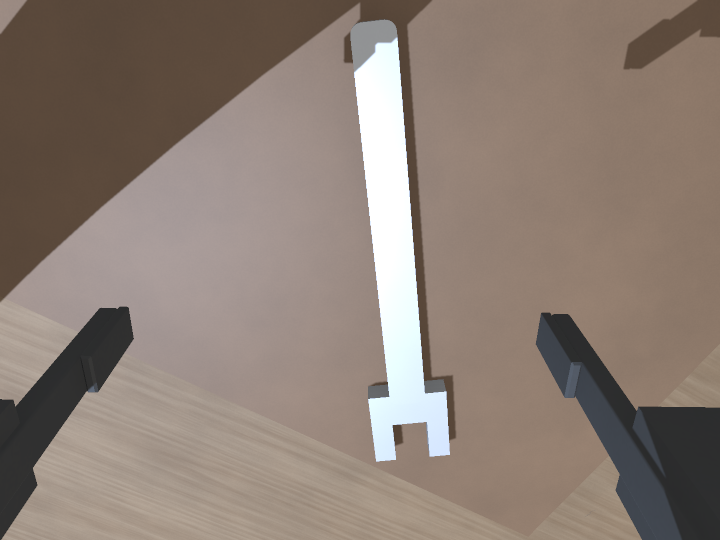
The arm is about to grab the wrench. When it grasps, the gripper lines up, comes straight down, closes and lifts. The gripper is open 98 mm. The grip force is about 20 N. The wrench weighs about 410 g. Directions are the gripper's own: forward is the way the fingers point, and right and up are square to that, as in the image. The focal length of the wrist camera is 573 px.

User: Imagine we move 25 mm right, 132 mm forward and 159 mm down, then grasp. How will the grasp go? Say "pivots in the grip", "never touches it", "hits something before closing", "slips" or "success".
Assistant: pivots in the grip

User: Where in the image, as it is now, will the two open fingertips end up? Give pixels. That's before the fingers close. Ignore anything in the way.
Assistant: [300, 451] and [473, 452]

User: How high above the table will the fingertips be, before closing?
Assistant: 4 mm
